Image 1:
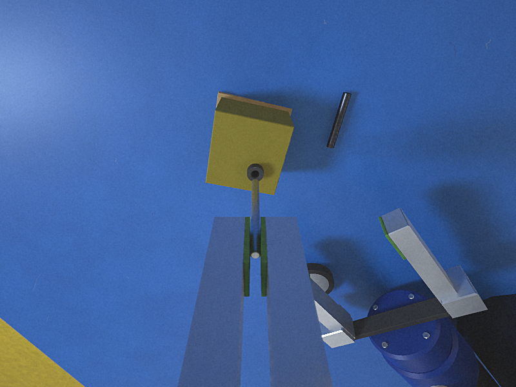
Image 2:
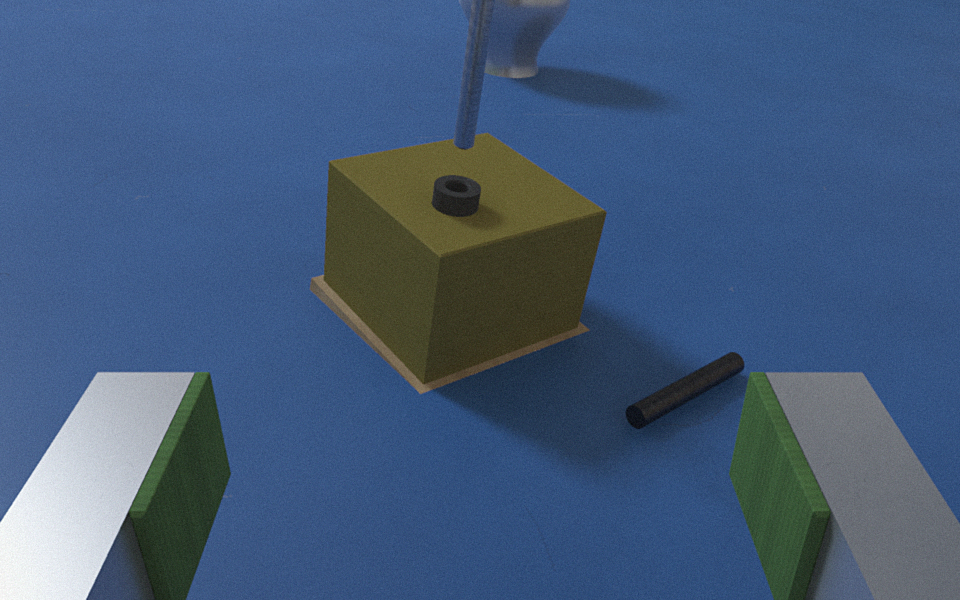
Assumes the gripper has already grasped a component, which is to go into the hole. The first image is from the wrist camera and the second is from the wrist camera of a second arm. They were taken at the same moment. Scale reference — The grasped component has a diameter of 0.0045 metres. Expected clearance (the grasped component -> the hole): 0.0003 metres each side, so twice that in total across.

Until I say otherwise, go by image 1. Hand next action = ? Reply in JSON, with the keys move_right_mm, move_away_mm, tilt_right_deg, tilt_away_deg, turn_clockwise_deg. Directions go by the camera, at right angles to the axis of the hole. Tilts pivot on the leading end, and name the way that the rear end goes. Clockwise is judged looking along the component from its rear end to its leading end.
{"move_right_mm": 0.0, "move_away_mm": 0.0, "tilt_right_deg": 0, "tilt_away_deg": 0, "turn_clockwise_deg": 0}
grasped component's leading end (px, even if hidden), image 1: (255, 182)
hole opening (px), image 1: (255, 174)
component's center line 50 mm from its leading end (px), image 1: (255, 236)
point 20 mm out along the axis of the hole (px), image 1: (255, 190)
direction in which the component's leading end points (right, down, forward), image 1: [0.00, -0.52, 0.85]
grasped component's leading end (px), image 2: (463, 146)
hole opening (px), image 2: (457, 186)
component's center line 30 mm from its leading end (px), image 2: (482, 8)
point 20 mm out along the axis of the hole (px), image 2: (469, 102)
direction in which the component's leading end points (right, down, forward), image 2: [-0.14, 0.82, 0.56]
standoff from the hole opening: 9.7 mm
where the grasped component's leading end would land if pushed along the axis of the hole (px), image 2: (457, 186)
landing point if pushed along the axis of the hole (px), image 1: (255, 174)
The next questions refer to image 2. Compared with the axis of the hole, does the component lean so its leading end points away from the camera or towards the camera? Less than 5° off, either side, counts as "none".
none
